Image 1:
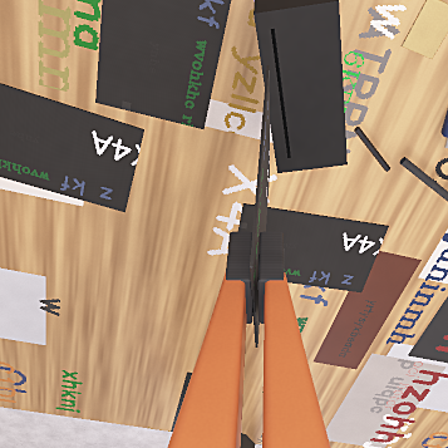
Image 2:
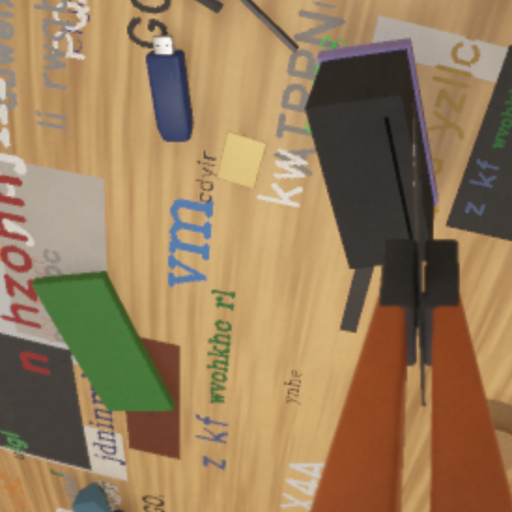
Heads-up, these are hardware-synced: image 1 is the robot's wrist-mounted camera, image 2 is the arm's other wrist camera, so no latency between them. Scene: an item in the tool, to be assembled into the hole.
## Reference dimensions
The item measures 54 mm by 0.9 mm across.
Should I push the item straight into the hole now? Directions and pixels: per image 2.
Not yet. Swing the item's tail end 17° away from the camera, pivoting on its leading end. Turn it 8° counterclockwise, as seen from its tail end. Shift the item 4.7 mm left and 7.0 mm away from the camera. Then slide it straight in.
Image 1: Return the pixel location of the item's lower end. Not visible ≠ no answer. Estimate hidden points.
[268, 122]
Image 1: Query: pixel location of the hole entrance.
[281, 98]
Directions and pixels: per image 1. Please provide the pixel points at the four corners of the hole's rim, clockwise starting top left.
[270, 31], [274, 30], [290, 155], [287, 156]
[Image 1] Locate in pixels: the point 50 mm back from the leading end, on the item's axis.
[261, 221]
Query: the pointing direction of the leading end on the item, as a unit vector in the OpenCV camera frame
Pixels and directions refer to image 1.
[0.05, -0.84, 0.54]
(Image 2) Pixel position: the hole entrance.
[400, 187]
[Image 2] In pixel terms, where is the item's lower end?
[415, 184]
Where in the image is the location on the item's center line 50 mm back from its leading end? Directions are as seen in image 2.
[418, 240]
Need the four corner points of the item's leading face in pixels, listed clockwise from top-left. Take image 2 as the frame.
[412, 106], [415, 106], [417, 257], [415, 257]
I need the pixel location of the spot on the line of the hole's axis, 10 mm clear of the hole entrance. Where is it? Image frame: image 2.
[399, 204]
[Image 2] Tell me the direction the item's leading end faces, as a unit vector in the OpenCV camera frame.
[-0.05, -0.41, 0.91]
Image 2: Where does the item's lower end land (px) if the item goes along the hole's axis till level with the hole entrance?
[415, 170]
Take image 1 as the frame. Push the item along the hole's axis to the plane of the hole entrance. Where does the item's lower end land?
[268, 113]
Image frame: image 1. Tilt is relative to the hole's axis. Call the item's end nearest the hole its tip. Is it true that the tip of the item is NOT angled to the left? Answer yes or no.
yes
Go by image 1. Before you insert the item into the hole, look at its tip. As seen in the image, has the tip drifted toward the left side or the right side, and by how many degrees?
The right side, 4 degrees
